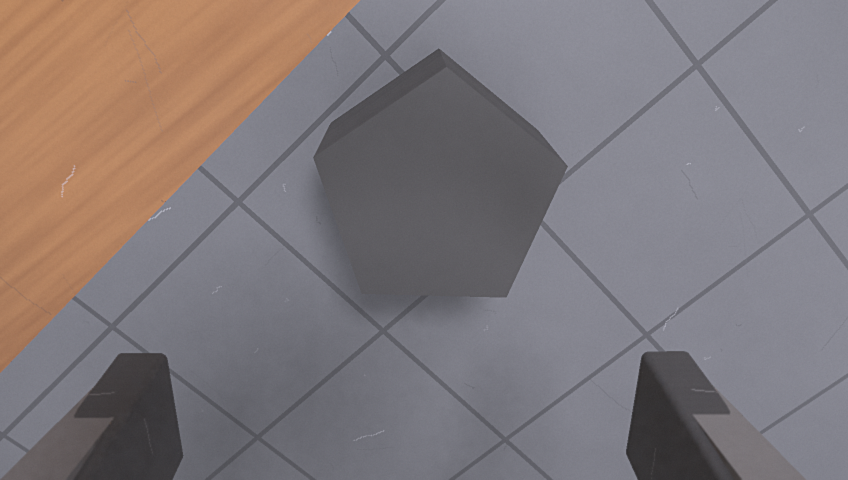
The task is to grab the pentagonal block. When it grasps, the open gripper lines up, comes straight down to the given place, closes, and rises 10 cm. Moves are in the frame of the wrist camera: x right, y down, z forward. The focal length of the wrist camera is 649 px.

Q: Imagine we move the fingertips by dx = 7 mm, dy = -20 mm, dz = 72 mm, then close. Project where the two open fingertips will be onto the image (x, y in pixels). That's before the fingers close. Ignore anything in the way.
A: (301, 265) and (571, 265)

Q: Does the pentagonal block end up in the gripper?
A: Yes

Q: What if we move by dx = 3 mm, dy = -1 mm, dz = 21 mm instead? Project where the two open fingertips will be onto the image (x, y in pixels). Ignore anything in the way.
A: (231, 371) and (611, 370)

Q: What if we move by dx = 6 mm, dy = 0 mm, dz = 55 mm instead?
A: (287, 349) and (586, 348)

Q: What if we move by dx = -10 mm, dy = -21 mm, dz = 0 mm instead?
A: (116, 274) and (573, 274)
